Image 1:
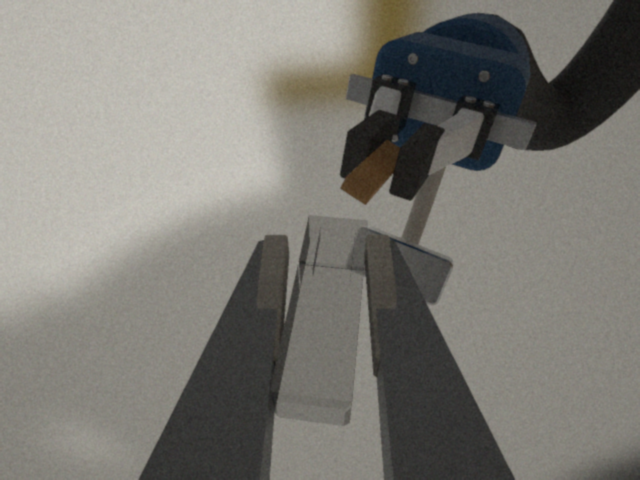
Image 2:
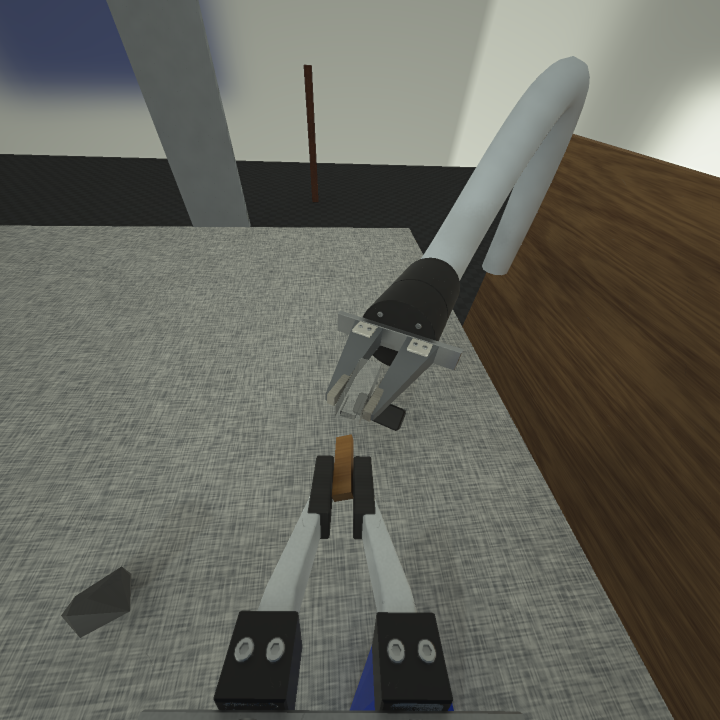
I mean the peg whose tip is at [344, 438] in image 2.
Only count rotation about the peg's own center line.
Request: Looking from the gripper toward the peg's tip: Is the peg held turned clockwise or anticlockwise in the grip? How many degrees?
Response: anticlockwise, 16°

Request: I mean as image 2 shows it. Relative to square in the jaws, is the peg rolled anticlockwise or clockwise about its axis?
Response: anticlockwise

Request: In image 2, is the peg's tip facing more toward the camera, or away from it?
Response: away
